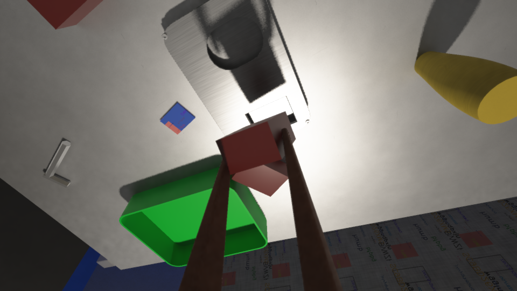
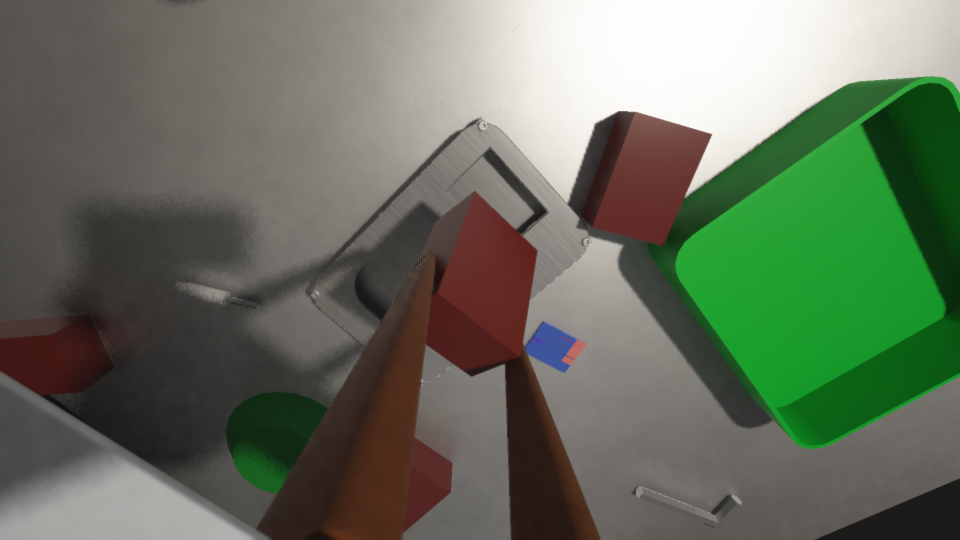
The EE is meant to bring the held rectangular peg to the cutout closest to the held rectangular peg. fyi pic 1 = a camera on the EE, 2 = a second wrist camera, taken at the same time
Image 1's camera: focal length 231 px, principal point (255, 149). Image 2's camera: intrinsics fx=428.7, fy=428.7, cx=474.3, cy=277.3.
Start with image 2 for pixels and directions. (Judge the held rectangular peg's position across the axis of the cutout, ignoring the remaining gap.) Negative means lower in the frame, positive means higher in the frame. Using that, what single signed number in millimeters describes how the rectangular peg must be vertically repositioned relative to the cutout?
+6 mm

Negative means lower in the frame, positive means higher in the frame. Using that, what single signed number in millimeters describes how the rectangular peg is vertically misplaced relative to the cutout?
-6 mm

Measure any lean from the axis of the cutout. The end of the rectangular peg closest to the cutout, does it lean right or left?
It leans right.

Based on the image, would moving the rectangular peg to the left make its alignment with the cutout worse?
Yes

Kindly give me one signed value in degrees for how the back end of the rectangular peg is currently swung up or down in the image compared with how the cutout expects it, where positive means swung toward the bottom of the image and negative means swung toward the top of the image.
+23°
